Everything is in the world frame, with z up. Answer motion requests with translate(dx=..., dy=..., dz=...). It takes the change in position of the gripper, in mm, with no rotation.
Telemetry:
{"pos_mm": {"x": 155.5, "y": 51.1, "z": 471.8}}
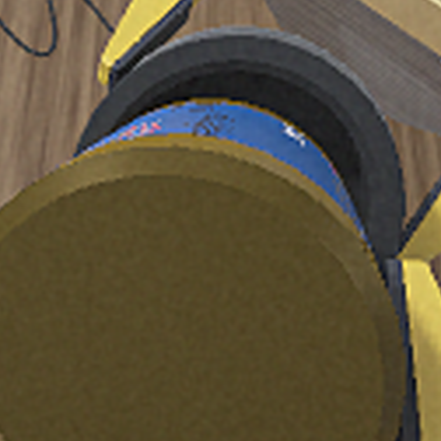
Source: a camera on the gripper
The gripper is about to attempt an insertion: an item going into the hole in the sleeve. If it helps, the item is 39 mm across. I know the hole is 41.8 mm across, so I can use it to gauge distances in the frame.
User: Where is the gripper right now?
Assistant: {"x": 155.5, "y": 51.1, "z": 471.8}
